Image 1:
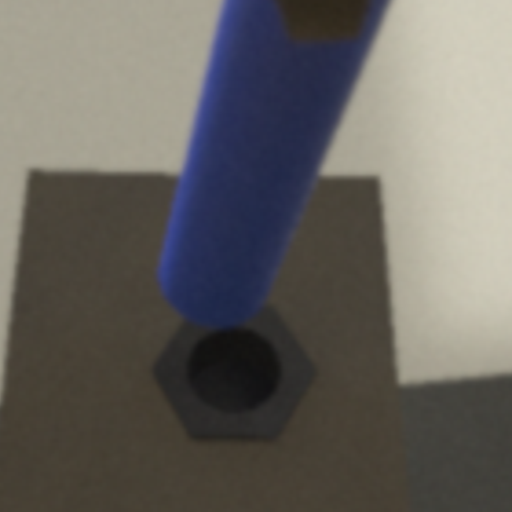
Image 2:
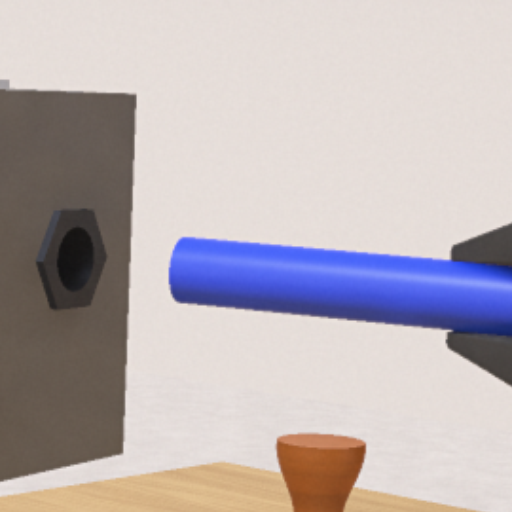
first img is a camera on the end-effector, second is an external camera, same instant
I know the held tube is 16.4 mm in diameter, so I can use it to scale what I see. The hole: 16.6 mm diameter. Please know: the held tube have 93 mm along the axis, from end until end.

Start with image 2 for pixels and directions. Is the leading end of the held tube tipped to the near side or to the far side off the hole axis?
near side

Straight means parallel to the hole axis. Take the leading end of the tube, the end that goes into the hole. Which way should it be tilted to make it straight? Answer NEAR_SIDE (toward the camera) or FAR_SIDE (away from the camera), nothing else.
FAR_SIDE

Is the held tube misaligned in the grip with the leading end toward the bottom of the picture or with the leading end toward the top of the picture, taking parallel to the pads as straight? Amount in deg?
up, 1°

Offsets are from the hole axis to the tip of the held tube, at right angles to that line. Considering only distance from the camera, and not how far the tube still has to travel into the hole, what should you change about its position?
Move it farther from the camera

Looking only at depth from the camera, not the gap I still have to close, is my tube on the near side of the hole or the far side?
It's on the near side.
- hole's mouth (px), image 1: [234, 369]
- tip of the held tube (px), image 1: [214, 277]
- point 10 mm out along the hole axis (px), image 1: [235, 345]
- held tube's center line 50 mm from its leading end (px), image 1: [282, 71]
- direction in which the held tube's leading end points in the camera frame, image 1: [-0.23, 0.64, 0.74]
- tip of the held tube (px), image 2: [182, 269]
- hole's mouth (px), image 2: [75, 259]
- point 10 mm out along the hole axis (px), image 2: [108, 262]
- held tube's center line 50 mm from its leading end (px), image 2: [376, 288]
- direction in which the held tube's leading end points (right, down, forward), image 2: [-0.91, -0.08, 0.40]
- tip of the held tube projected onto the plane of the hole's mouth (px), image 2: [68, 259]
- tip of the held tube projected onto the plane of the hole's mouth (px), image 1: [214, 368]

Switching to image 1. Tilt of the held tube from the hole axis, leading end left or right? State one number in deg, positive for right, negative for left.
-8

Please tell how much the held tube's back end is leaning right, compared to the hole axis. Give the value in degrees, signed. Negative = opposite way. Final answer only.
8
